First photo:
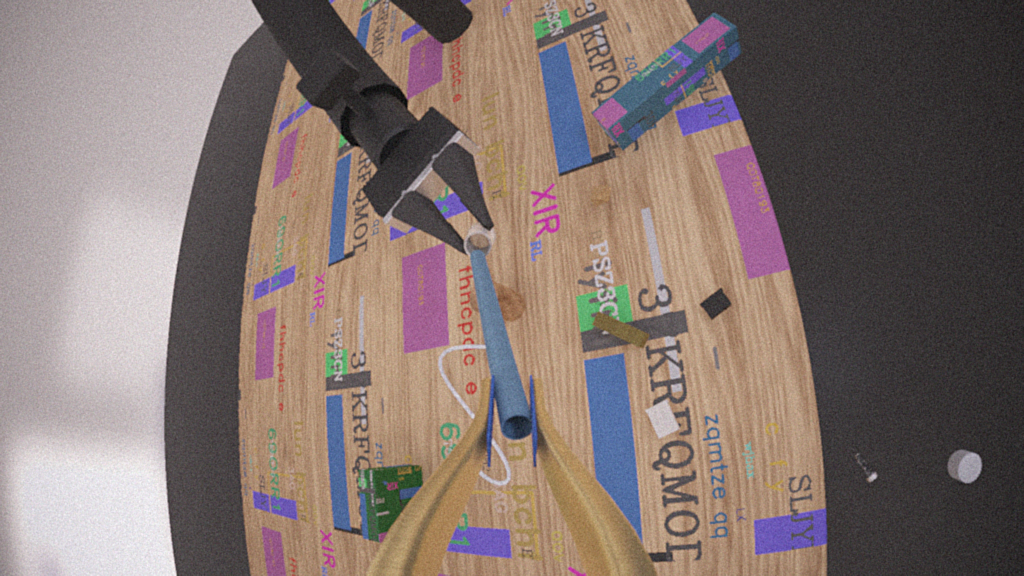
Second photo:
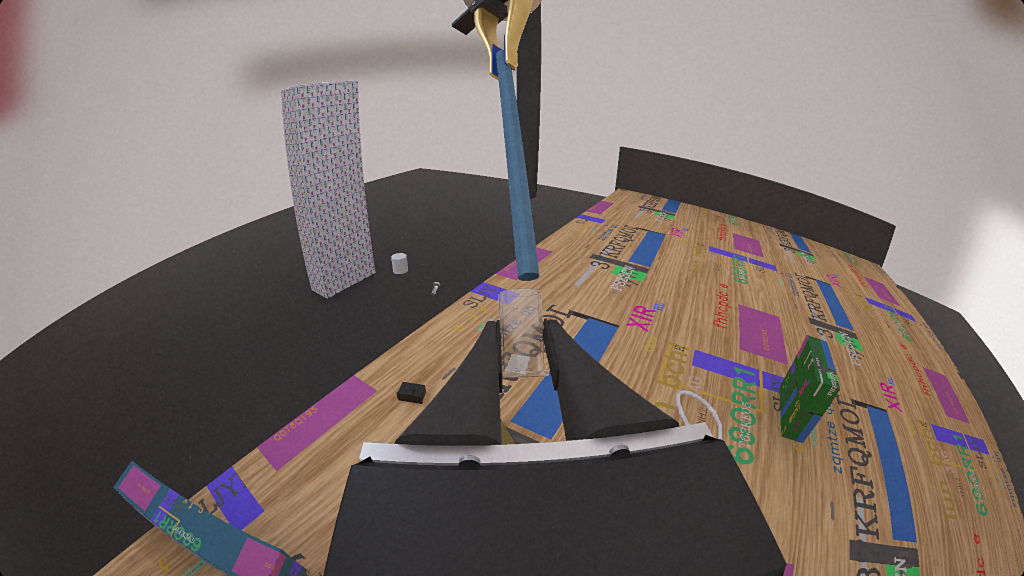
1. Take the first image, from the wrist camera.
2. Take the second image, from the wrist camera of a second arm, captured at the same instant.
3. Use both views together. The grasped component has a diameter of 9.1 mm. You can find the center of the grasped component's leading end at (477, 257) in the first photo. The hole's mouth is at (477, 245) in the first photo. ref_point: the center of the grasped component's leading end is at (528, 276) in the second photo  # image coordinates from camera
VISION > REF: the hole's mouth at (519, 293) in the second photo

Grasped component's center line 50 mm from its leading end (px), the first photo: (483, 285)
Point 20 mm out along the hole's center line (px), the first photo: (475, 251)
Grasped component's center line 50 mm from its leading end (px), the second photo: (518, 181)
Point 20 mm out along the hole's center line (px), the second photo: (518, 245)
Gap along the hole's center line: 7.7 mm
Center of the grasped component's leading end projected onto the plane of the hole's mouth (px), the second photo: (529, 294)
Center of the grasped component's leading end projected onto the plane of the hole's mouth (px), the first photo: (478, 254)
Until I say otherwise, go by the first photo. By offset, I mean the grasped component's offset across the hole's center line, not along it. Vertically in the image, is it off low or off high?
Low
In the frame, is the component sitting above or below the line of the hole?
Below
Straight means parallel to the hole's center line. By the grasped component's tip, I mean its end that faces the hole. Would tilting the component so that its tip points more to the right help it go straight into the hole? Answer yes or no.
yes
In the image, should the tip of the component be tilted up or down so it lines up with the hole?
down
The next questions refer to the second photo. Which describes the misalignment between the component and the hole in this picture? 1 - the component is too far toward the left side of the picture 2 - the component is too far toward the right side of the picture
2
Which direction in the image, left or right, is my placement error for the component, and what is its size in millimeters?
Right, 3.8 mm
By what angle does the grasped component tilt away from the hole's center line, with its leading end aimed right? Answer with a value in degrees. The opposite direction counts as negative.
3
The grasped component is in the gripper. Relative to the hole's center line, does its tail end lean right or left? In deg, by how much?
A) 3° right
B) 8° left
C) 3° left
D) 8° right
C
